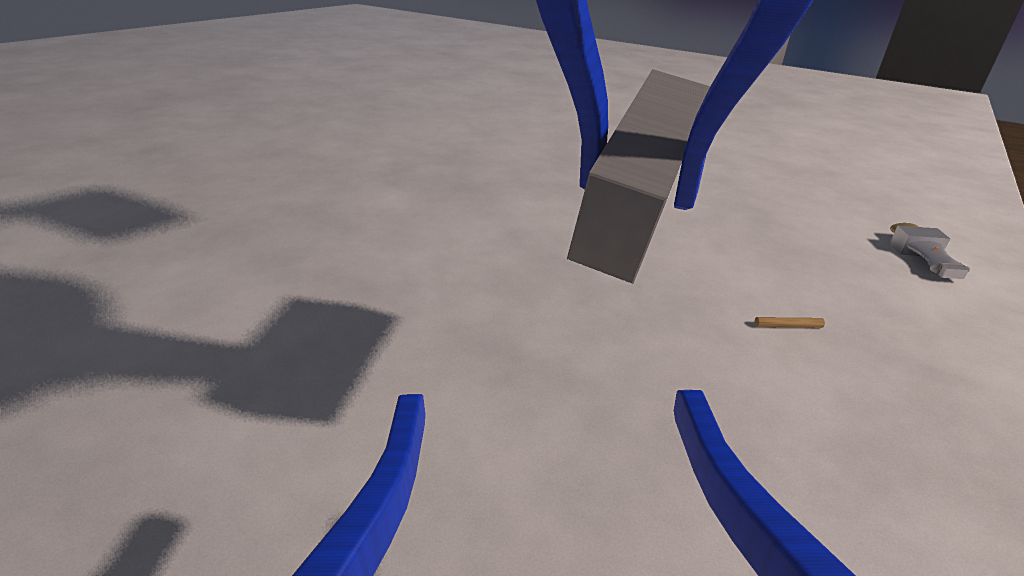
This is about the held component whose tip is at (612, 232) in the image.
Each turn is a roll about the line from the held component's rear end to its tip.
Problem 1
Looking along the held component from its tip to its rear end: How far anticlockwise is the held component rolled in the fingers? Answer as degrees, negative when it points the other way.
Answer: -9.4
